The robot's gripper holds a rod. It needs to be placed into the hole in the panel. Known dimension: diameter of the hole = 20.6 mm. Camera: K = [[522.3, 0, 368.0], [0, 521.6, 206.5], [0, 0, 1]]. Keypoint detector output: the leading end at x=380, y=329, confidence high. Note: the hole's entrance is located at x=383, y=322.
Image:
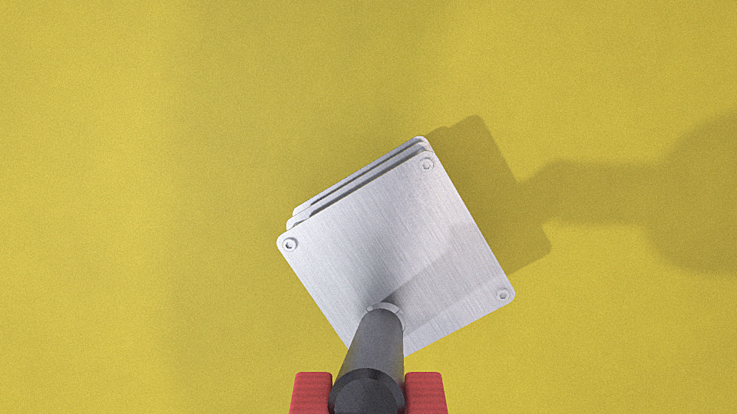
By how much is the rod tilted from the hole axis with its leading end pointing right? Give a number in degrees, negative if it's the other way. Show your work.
Leading end at x=380, y=329
50 mm back along its center line: x=375, y=357
If it were straight, that would be at x=381, y=399
The difference has a component of 5.0 px left
At about 2.82 px/mm, that's 5.0 / 2.82 = 1.8 mm
Its rear end leans asin(1.8 / 50) = 2° that way, so its leading end points right
Answer: 2
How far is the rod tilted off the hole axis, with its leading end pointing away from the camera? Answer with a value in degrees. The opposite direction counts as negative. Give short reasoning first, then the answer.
Leading end at x=380, y=329
50 mm back along its center line: x=375, y=357
If it were straight, that would be at x=381, y=399
The difference has a component of 38.5 px towards the camera
At about 2.46 px/mm, that's 38.5 / 2.46 = 15.7 mm
Its rear end leans asin(15.7 / 50) = 18° that way, so its leading end points away from the camera
Answer: 18
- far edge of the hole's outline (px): x=383, y=343
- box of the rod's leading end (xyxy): [363, 312, 398, 347]
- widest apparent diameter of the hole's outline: 45 px
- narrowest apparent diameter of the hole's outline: 40 px
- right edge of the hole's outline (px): x=405, y=322
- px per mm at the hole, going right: 2.2
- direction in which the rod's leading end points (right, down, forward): [0.06, 0.04, 1.00]
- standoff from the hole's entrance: 3.7 mm
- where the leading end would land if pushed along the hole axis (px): x=380, y=325
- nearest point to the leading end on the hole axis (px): x=383, y=326
